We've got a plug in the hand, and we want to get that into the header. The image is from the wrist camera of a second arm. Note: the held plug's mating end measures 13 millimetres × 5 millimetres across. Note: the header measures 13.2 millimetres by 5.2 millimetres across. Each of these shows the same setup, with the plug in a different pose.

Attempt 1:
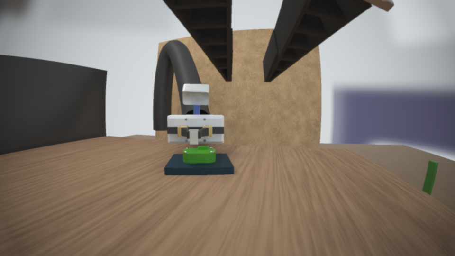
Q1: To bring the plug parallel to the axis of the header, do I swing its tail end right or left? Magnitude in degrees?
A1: 0°

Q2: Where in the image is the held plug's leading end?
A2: [193, 144]

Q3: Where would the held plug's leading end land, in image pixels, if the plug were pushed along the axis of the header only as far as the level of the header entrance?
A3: [193, 145]

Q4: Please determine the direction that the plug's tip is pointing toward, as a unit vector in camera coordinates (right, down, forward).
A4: [0.00, 1.00, 0.07]

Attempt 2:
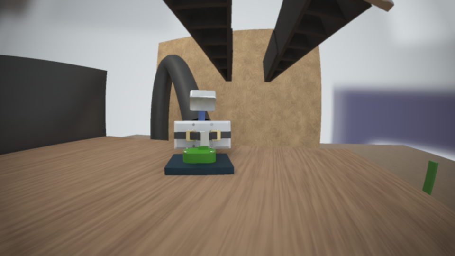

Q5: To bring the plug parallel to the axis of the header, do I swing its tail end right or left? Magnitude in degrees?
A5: 0°

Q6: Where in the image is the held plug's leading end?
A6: [204, 145]

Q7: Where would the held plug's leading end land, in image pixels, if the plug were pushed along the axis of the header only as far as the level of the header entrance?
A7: [204, 146]

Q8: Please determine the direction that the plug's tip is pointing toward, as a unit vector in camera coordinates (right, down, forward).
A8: [0.01, 1.00, 0.02]

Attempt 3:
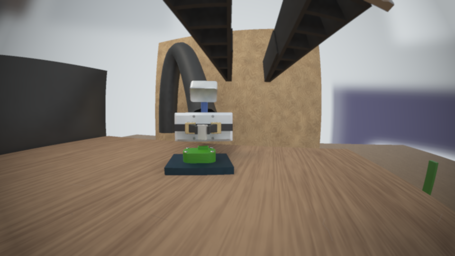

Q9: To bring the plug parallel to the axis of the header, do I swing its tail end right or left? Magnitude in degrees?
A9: 0°

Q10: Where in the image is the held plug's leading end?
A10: [202, 139]

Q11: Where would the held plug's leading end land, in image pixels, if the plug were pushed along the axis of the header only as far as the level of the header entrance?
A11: [202, 146]

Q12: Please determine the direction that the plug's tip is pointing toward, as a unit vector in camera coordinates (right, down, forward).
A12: [-0.02, 0.99, 0.10]

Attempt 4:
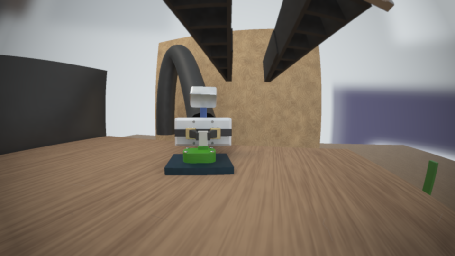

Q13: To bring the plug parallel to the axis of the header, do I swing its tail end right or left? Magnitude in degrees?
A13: 0°

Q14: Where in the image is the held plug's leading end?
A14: [203, 145]

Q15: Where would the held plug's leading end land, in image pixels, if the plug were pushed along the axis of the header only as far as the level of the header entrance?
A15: [203, 146]

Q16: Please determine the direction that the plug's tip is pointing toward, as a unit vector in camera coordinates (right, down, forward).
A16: [-0.01, 0.99, 0.10]

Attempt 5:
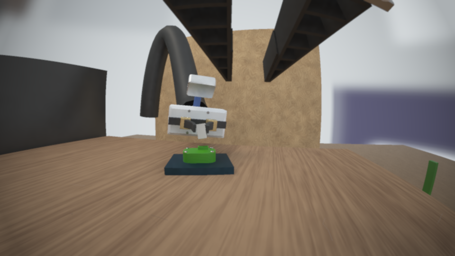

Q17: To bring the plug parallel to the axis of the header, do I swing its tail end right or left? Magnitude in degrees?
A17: 8° right

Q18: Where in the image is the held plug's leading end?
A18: [202, 138]

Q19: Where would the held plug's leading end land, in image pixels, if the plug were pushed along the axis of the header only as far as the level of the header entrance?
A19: [202, 146]

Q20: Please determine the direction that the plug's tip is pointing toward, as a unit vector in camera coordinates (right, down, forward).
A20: [0.15, 0.99, -0.01]

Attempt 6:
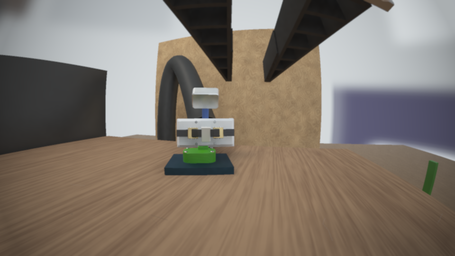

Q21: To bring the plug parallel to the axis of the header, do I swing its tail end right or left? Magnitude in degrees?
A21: 1° left

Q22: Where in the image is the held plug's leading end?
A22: [205, 141]

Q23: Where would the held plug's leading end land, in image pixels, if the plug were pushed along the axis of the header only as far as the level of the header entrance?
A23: [205, 146]

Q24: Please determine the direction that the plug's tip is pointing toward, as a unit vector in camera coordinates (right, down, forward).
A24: [-0.06, 0.95, 0.30]

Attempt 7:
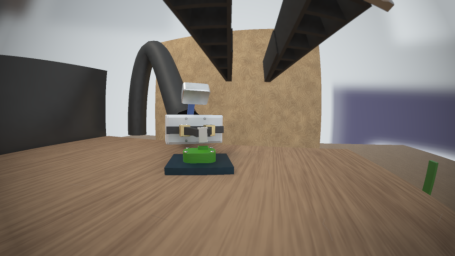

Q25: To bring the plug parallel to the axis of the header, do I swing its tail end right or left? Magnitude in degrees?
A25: 2° right

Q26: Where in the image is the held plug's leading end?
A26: [203, 142]

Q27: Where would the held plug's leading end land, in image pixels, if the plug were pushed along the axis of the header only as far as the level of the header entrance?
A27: [203, 146]

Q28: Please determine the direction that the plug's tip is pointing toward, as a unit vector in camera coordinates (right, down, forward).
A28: [0.01, 0.99, 0.12]

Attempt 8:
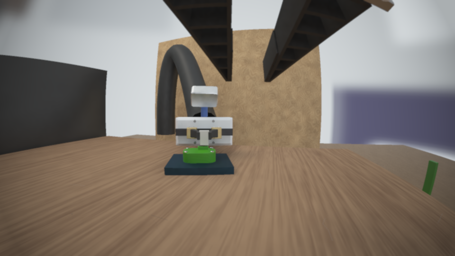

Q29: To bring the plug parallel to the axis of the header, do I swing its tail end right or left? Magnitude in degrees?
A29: 0°

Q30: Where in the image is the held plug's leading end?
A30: [204, 145]

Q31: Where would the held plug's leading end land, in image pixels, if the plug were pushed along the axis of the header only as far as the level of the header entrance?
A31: [204, 146]

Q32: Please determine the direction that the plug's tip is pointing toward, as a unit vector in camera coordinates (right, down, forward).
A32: [-0.01, 0.99, 0.10]
